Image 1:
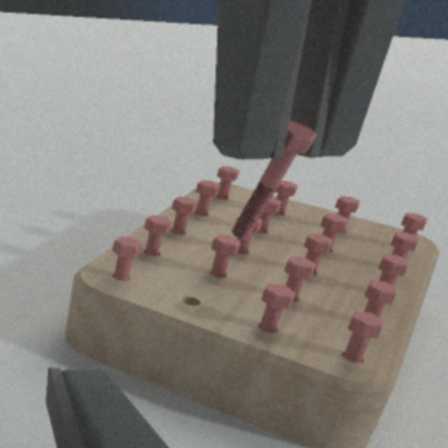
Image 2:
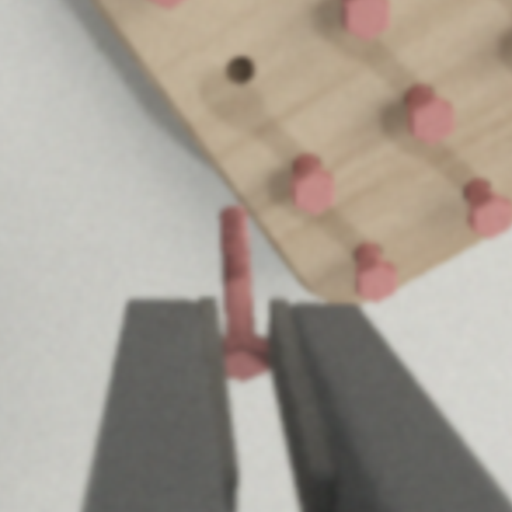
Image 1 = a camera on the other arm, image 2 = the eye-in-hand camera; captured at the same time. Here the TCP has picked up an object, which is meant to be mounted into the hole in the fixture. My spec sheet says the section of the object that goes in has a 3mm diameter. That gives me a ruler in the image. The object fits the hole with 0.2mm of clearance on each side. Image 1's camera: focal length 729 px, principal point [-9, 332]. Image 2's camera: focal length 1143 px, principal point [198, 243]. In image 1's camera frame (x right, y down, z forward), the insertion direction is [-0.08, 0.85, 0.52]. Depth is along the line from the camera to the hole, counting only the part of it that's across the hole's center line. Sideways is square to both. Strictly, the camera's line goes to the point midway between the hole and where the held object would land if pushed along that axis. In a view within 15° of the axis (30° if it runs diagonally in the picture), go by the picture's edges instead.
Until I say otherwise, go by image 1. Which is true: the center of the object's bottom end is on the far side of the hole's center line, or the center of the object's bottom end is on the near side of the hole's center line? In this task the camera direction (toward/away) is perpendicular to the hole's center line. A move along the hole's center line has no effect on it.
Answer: near side
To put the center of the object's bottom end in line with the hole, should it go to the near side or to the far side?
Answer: far side
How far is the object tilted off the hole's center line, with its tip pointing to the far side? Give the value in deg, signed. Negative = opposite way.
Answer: 12.7
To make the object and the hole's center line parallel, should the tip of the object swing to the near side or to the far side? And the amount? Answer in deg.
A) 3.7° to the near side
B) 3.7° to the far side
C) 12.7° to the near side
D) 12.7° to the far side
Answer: C
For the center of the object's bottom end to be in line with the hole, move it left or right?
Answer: left
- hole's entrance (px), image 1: [191, 301]
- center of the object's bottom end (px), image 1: [239, 234]
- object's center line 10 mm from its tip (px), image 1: [268, 184]
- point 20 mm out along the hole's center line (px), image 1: [217, 199]
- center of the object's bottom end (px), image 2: [232, 214]
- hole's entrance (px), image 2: [240, 70]
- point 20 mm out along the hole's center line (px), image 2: [252, 142]
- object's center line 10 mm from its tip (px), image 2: [237, 287]
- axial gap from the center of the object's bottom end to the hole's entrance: 17.6 mm
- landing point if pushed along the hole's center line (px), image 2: [224, 144]
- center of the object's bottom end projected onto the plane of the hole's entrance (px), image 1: [213, 326]
